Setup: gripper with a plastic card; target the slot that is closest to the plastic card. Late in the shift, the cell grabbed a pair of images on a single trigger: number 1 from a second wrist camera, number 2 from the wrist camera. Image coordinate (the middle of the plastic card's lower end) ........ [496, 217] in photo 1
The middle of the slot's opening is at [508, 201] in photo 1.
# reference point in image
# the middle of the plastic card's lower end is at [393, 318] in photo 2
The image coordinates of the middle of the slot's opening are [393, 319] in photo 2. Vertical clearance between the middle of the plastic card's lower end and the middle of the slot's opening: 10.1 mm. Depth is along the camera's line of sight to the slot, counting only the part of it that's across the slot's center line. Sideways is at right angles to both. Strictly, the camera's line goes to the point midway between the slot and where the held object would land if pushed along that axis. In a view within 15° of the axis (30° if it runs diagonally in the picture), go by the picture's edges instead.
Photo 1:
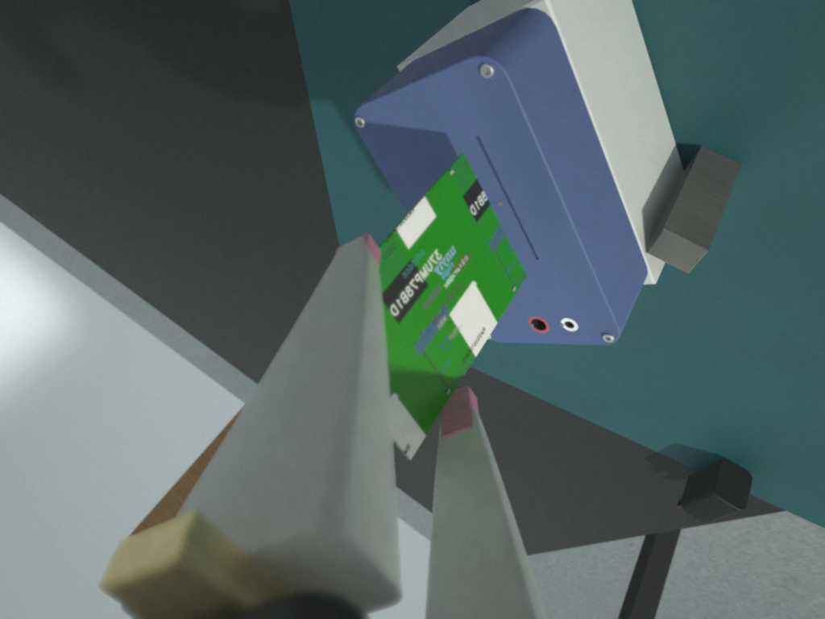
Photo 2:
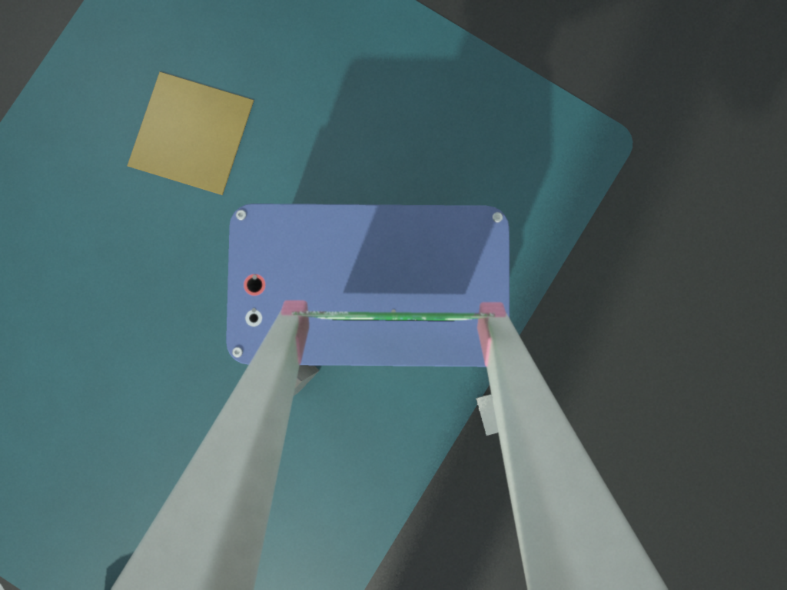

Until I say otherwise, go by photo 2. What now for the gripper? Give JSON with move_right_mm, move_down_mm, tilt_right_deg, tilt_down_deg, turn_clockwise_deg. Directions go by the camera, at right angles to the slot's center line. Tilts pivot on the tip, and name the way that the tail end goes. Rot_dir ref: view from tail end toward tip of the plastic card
{"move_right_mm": 0.0, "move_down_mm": 0.1, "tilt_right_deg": 0, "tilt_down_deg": 0, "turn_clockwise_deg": 0}
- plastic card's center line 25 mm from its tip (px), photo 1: [464, 261]
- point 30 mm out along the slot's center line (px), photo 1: [471, 252]
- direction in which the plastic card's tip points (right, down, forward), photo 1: [0.52, -0.67, 0.53]
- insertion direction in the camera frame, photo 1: [0.52, -0.67, 0.53]
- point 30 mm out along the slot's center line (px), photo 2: [393, 318]
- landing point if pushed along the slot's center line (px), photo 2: [393, 319]
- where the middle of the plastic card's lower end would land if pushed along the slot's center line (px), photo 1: [508, 201]
